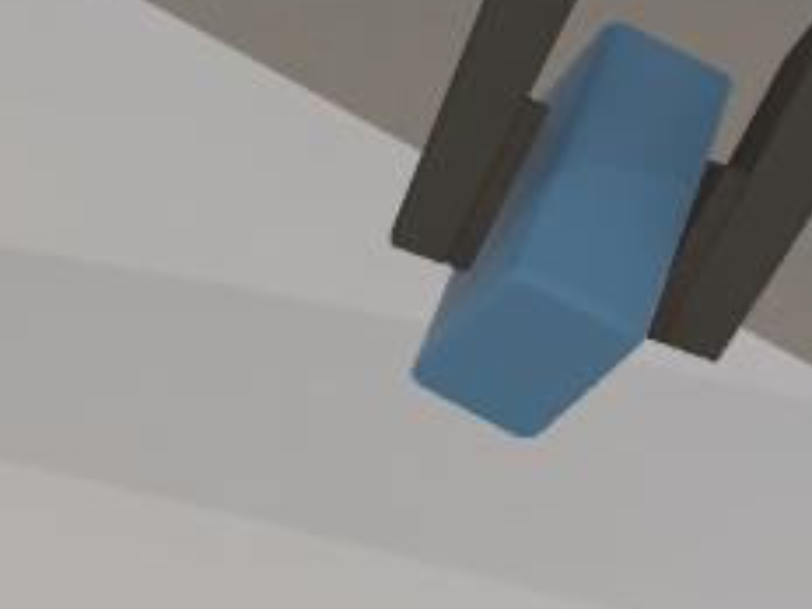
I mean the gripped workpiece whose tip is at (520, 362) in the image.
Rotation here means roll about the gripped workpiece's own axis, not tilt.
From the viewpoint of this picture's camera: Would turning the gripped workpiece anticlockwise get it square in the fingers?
Yes
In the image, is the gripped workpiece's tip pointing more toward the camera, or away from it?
Toward
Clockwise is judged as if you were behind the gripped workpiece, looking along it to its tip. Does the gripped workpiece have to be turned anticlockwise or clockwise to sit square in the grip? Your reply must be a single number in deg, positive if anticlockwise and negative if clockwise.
-10.5
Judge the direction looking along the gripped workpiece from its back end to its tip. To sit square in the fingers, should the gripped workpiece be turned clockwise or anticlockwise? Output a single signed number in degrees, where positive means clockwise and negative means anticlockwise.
10.5
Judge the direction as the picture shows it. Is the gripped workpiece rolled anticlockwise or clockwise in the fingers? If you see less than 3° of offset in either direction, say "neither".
Clockwise
